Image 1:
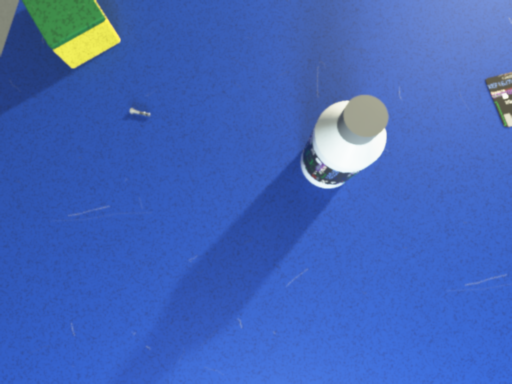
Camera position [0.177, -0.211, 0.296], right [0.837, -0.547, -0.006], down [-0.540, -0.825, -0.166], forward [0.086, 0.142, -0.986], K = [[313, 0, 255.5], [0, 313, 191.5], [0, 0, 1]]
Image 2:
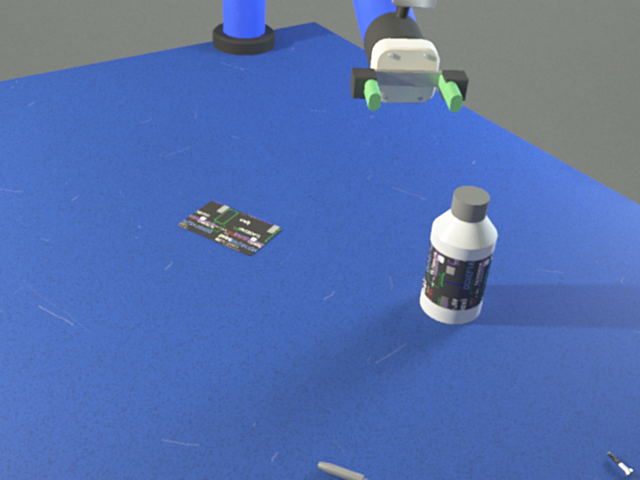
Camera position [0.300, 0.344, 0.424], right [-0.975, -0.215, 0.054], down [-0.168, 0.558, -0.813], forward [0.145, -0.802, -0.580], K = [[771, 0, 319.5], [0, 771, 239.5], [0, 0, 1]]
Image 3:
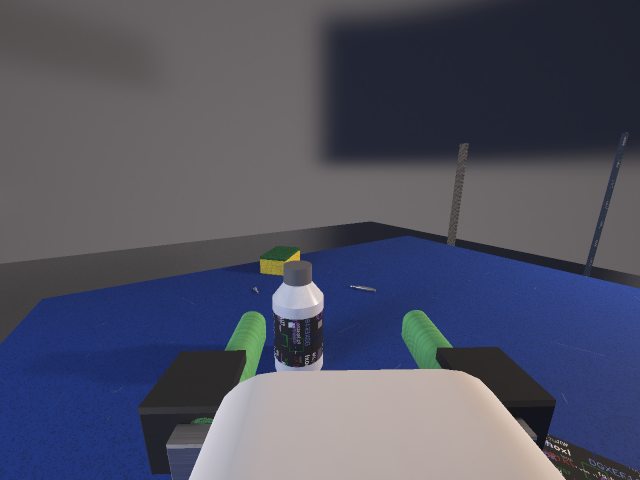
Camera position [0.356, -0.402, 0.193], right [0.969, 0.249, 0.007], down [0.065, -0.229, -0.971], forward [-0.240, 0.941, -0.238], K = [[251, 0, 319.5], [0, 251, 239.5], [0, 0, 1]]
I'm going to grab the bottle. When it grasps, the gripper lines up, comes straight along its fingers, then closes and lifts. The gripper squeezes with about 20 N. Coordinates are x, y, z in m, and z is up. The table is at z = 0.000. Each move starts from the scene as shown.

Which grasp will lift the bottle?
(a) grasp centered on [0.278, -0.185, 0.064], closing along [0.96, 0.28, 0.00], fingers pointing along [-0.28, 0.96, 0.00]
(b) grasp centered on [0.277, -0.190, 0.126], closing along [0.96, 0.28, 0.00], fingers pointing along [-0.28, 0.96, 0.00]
(a)

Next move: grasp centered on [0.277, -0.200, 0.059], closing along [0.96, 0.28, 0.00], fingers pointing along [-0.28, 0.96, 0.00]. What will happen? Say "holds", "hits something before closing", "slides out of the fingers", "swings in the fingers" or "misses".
slides out of the fingers
